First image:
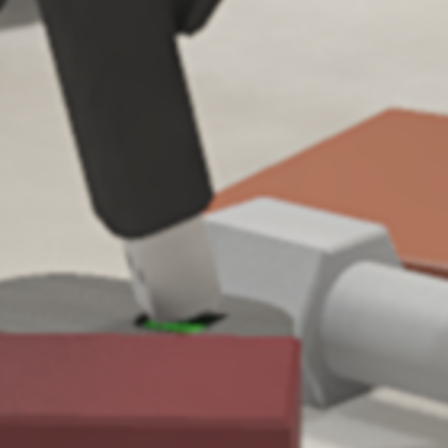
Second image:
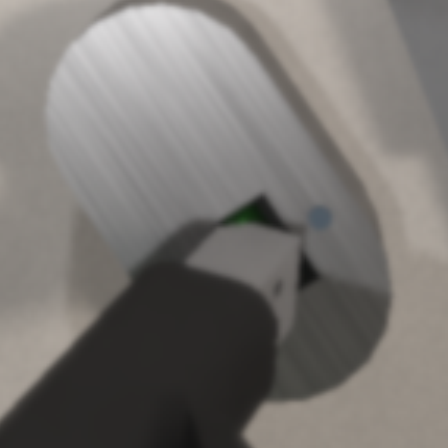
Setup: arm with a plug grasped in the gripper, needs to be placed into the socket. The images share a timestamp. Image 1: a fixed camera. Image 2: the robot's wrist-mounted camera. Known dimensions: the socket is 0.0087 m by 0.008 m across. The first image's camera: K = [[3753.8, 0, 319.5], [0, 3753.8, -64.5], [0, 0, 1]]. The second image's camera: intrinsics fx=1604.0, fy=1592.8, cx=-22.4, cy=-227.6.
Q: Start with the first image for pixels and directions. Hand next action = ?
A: Swing the plug's tail end 12 degrees right and 17 degrees farther from the camera, pivoting on its tip. Roll it 41 degrees counterclockwise, as seen from its tail end. Then slide it straight in.
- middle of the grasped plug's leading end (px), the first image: [178, 300]
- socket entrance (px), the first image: [176, 319]
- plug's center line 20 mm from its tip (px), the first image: [138, 141]
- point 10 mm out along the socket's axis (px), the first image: [175, 227]
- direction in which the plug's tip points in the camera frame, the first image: [0.19, 0.85, 0.49]
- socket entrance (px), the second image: [254, 258]
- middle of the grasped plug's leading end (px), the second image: [256, 268]
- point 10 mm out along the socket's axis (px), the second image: [251, 292]
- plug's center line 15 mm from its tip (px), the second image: [191, 347]
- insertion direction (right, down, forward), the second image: [0.19, 0.03, 0.98]
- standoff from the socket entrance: 2.2 mm
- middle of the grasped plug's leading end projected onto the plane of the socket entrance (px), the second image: [256, 260]
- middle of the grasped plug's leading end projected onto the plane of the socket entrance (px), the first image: [178, 320]
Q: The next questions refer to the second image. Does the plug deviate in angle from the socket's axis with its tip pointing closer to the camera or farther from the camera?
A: closer
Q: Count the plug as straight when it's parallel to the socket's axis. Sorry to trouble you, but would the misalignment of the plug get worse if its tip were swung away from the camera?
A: No
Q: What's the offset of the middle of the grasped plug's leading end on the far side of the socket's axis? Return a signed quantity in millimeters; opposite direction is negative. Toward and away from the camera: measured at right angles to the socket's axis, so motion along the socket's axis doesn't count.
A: 0.2
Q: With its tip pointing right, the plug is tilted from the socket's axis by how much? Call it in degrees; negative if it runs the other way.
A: 17
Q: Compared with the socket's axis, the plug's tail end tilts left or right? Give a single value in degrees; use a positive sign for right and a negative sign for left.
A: -17
